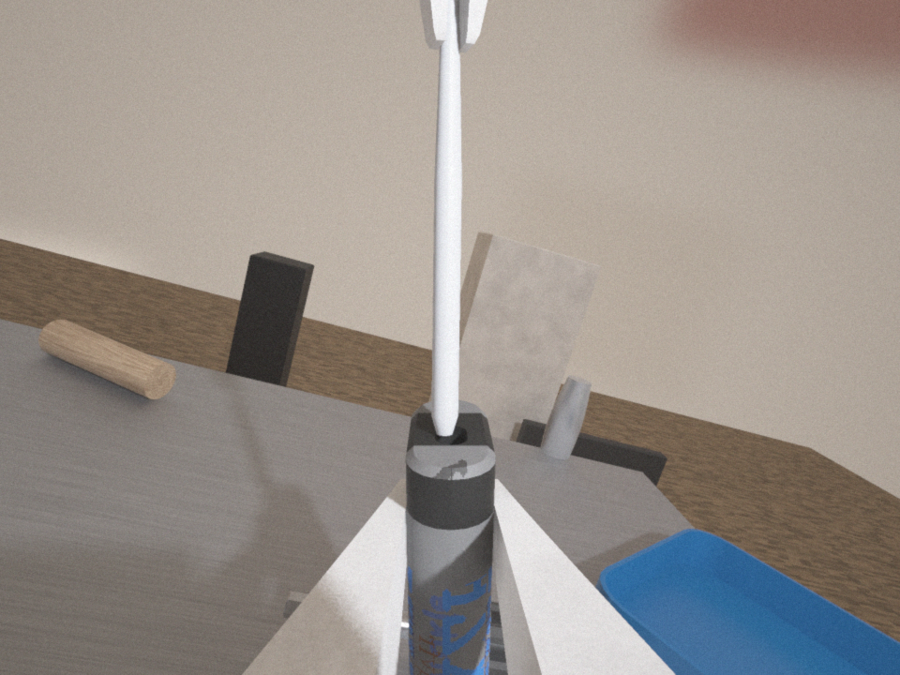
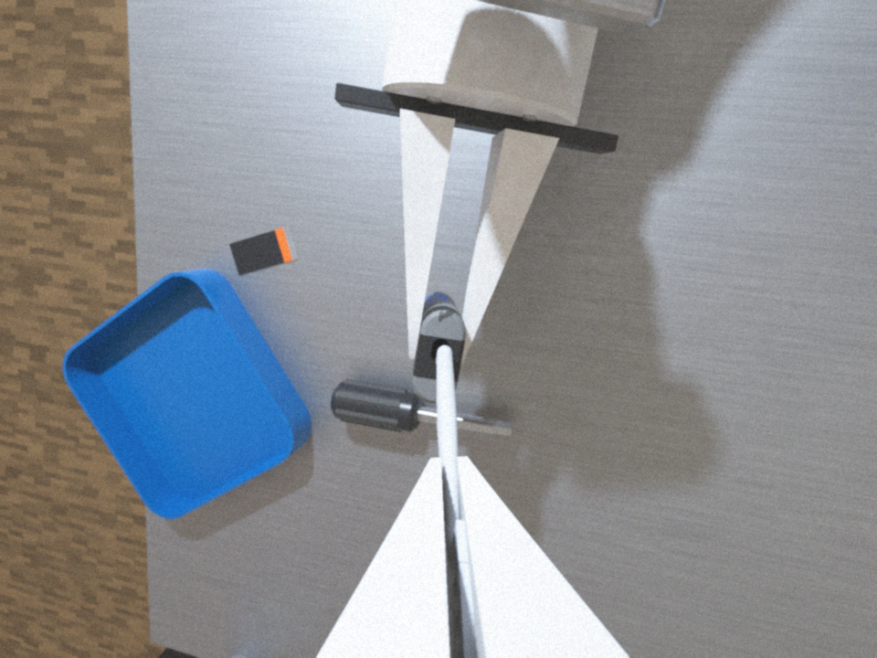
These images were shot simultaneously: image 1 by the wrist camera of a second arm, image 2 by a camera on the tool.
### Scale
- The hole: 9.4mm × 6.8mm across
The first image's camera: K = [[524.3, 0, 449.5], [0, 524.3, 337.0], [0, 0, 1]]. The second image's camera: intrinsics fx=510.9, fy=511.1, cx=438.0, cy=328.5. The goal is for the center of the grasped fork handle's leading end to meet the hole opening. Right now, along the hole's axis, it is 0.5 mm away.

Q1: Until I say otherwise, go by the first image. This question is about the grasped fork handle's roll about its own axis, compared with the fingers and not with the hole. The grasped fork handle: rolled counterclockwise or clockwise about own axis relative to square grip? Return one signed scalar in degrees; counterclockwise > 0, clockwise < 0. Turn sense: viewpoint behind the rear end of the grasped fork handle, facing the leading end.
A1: -11
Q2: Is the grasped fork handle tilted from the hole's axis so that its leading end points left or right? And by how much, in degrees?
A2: 0°
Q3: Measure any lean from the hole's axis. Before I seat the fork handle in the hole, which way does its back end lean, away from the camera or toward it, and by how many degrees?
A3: Away from the camera, by 9 degrees.
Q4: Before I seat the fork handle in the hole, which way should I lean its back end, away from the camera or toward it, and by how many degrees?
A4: Toward the camera, by 9 degrees.
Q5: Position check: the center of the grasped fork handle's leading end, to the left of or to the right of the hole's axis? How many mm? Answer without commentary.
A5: 1.4 mm left
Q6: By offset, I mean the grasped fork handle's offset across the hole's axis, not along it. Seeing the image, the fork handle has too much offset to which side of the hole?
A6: The left
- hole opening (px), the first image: (451, 435)
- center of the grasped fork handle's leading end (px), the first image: (444, 432)
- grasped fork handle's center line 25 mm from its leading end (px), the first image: (446, 312)
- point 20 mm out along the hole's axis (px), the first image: (452, 342)
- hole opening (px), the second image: (440, 350)
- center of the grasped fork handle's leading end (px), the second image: (443, 351)
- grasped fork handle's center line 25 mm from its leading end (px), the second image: (445, 381)
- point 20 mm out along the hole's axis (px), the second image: (443, 364)
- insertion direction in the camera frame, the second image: [-0.05, -0.20, 0.98]
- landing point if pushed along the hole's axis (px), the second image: (443, 351)
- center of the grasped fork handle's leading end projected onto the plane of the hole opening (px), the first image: (444, 435)
